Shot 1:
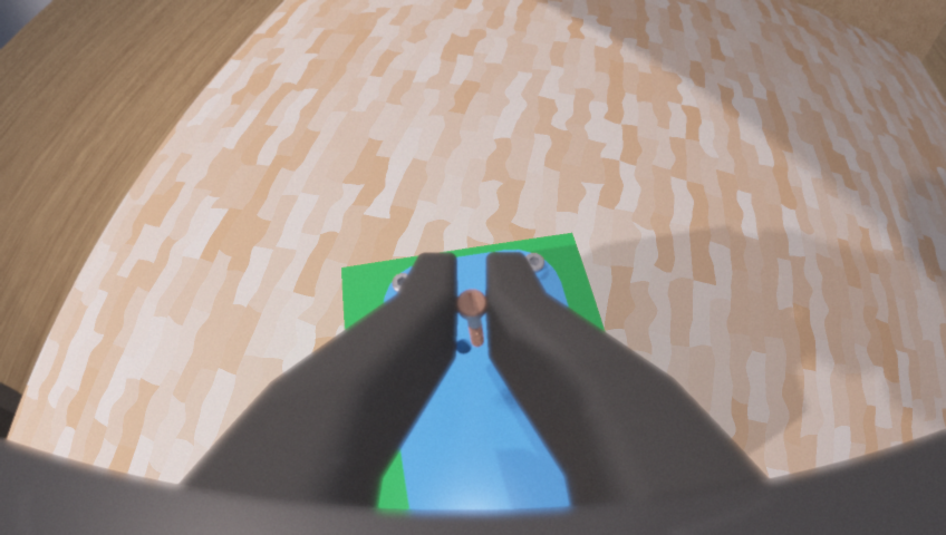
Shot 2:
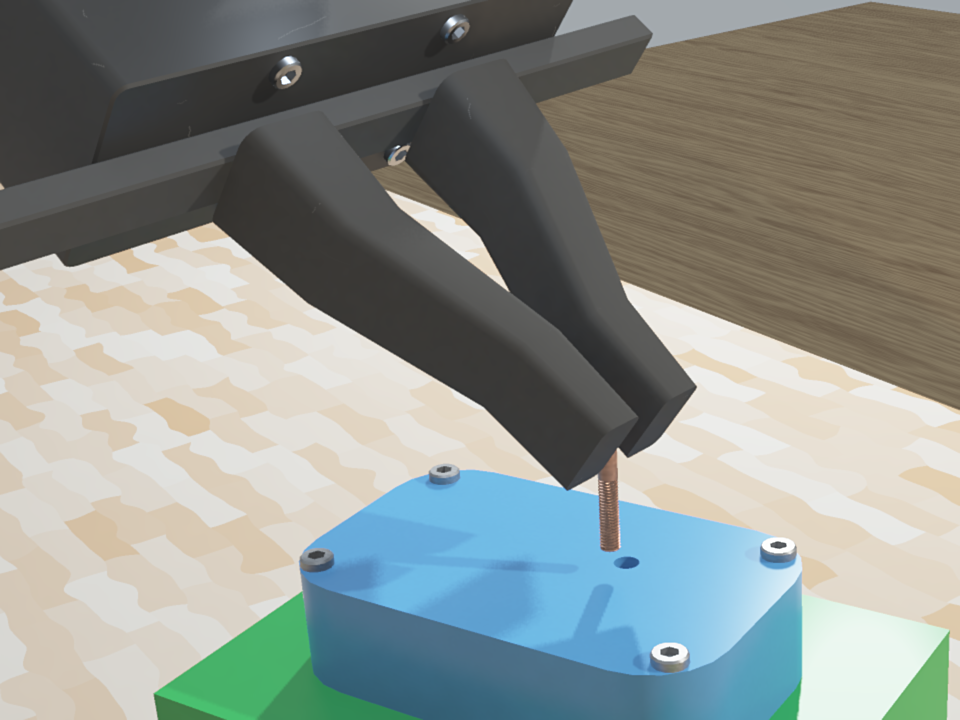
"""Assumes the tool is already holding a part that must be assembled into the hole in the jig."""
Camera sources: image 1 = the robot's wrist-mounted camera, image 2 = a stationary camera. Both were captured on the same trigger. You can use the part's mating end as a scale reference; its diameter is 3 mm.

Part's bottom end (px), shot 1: (477, 341)
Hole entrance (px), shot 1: (463, 346)
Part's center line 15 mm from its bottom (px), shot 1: (473, 314)
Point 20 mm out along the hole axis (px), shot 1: (461, 308)
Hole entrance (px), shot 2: (626, 562)
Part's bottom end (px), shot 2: (610, 548)
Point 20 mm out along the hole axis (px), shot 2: (620, 438)
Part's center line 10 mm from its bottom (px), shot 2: (608, 484)
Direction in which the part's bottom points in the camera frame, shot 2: [0.05, 0.95, 0.30]
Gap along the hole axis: 4 mm
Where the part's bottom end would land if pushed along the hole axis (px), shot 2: (611, 570)
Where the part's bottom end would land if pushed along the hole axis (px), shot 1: (477, 347)
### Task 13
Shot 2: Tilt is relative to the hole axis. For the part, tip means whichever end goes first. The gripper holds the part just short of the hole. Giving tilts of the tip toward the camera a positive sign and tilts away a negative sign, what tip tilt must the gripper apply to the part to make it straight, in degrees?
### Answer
-4°
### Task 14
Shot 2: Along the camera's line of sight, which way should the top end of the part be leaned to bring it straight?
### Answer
Toward the camera
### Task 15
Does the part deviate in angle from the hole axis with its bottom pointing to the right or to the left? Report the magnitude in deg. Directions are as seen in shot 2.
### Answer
1° left
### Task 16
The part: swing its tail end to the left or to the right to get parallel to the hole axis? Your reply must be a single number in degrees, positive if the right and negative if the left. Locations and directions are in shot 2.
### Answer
-1
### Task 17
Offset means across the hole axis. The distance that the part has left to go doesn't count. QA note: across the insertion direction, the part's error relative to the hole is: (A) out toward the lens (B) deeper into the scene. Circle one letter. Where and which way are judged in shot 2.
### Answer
A
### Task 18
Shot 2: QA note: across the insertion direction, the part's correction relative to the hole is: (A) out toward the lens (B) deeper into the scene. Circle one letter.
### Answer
B
